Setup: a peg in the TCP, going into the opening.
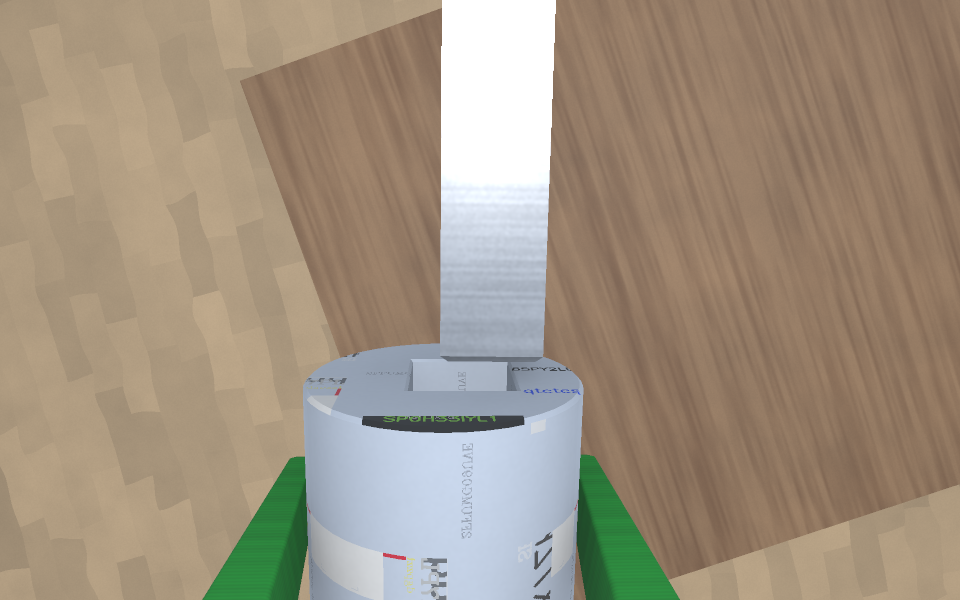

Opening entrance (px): (461, 373)
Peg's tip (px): (489, 350)
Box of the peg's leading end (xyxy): [447, 340, 534, 362]
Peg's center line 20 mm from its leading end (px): (492, 224)
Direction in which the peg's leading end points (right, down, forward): [-0.02, 0.98, 0.18]
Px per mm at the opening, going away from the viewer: 1.9
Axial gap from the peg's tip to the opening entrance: 2.9 mm
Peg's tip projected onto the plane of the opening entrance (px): (489, 367)
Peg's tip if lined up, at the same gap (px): (461, 355)
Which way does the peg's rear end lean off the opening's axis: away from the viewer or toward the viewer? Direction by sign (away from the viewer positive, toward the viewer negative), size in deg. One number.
0
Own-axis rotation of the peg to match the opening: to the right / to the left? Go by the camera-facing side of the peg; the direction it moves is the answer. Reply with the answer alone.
Right
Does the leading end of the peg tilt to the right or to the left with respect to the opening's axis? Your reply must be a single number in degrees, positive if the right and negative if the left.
0
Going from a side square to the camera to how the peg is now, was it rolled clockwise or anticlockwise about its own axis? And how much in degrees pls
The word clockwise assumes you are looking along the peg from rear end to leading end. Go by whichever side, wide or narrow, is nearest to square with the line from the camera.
2° anticlockwise
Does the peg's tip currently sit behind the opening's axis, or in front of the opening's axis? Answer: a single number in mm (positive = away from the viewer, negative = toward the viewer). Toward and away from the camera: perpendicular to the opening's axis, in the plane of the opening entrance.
3.5
